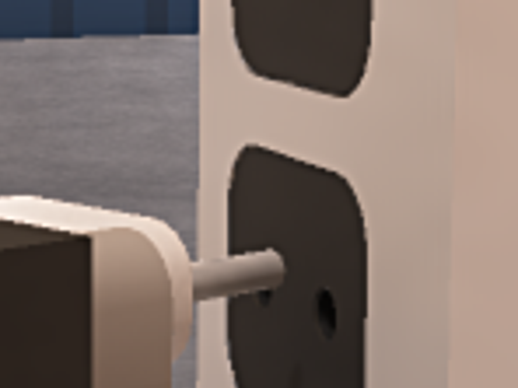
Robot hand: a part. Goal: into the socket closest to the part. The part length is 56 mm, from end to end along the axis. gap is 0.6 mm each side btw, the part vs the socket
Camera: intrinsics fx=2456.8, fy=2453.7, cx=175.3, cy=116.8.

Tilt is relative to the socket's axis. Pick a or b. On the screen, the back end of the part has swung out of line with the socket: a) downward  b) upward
a
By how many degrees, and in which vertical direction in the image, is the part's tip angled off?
4.5° up
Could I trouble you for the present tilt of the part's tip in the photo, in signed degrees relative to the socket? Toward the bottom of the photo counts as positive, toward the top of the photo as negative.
-4.5°
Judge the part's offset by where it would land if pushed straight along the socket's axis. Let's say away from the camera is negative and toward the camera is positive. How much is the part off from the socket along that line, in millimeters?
-2.9 mm
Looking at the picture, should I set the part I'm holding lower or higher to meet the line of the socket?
lower
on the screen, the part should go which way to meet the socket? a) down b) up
a
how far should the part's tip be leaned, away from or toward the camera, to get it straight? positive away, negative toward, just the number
-22.5°
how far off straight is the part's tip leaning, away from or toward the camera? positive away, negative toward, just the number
+22.5°
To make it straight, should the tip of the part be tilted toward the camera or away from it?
The tip should be tilted 22.5° toward the camera.
